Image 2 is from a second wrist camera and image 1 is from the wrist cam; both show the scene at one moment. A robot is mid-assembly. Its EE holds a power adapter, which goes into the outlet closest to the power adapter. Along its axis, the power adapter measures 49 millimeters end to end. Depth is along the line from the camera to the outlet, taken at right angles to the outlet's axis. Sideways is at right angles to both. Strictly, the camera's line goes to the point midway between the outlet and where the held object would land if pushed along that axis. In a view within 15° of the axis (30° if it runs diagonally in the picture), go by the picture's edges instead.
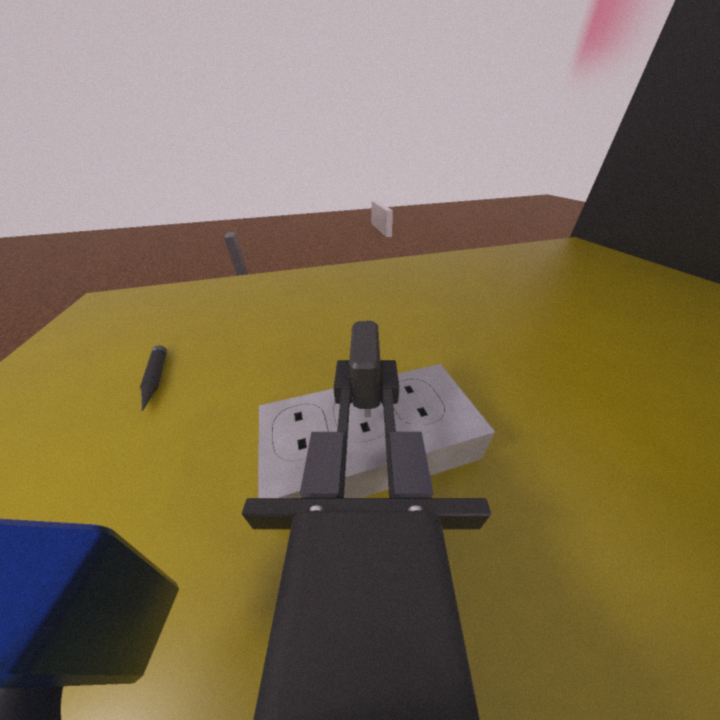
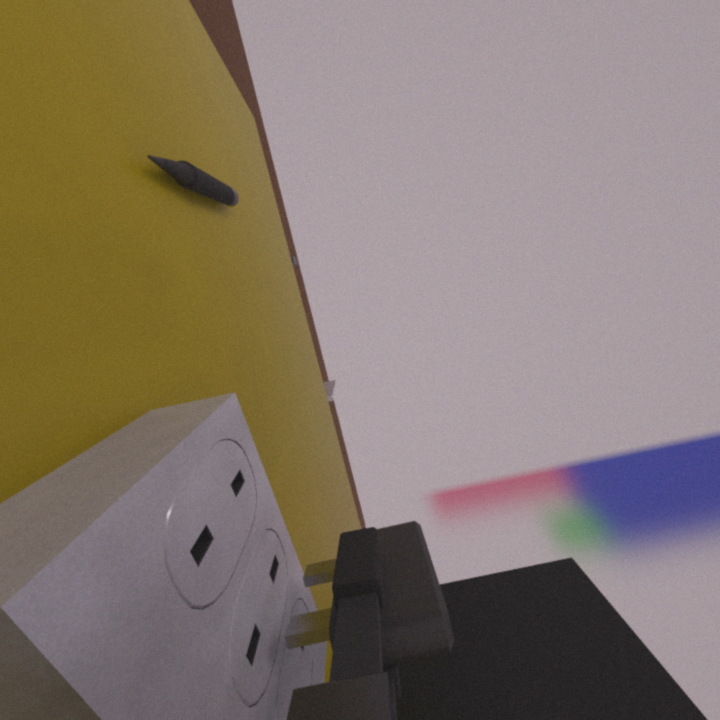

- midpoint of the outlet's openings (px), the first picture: (360, 414)
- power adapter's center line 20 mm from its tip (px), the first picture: (366, 378)
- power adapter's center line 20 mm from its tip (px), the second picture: (352, 589)
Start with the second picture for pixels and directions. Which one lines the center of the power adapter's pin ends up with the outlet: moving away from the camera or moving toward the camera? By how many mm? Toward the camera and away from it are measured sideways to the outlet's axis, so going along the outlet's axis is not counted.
toward, 6.4 mm
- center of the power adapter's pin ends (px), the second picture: (297, 601)
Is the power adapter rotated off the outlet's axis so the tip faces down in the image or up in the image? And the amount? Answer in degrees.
down, 1°
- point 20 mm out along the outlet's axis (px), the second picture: (323, 590)
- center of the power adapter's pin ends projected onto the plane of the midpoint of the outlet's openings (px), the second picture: (272, 606)
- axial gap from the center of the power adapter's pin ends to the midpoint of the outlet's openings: 9.0 mm
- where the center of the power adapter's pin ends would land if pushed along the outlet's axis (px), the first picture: (368, 409)
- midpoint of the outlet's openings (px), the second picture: (265, 601)
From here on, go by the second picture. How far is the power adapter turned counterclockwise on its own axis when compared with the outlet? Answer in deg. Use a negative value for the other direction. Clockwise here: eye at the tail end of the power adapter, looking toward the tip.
-17
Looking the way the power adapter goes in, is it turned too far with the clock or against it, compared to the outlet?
With it
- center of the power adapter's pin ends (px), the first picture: (367, 400)
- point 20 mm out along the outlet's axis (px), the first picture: (359, 393)
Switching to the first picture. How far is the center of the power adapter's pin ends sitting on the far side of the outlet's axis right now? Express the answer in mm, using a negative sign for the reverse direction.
3.8
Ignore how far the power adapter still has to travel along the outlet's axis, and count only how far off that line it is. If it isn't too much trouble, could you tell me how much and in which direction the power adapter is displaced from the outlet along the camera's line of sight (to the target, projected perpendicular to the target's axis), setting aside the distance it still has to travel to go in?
3.8 mm away from the camera
